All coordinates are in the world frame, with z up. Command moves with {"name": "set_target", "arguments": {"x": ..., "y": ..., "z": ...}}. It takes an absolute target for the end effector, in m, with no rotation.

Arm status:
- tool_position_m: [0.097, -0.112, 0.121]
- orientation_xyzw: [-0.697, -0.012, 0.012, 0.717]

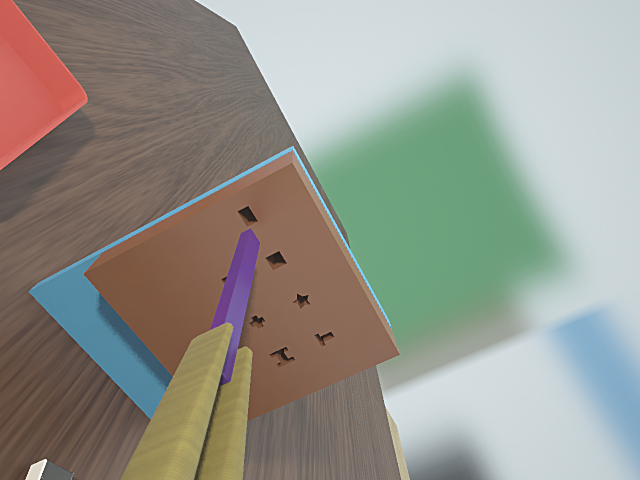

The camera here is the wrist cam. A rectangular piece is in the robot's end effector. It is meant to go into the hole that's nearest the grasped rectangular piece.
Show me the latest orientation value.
[-0.697, -0.012, 0.012, 0.717]
